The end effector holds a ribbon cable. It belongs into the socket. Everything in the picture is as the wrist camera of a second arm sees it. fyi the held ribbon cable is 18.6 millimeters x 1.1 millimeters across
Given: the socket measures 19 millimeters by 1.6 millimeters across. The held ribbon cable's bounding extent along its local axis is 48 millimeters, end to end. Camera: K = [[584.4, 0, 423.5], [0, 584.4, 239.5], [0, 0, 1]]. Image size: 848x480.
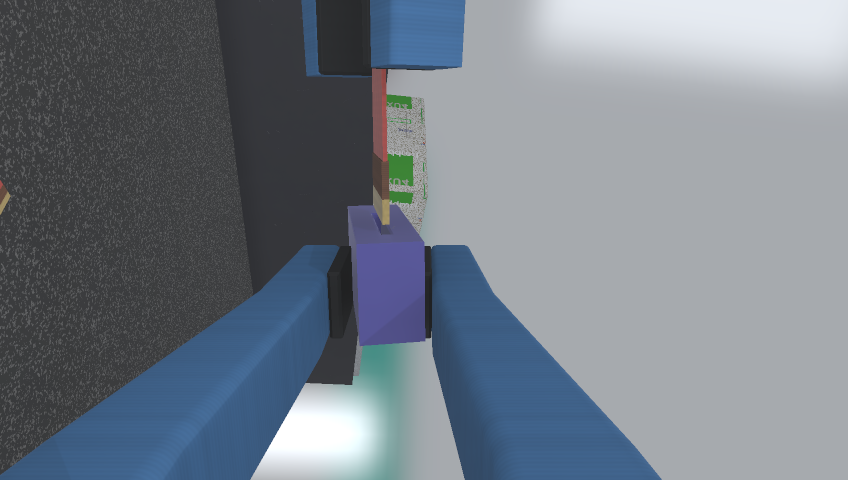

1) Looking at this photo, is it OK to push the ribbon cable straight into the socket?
Yes. It's lined up and straight, so slide it straight in.
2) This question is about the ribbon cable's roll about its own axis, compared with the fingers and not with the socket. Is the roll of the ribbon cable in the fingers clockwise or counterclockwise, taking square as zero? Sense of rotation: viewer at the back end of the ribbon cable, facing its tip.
Clockwise
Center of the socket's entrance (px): (381, 222)
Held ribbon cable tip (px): (380, 214)
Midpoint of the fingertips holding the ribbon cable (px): (374, 72)
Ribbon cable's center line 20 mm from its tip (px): (378, 95)
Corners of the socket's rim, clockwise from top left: (372, 213), (380, 212), (391, 233), (381, 234)
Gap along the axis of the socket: 1.5 mm
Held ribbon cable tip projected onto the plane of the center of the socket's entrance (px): (381, 222)
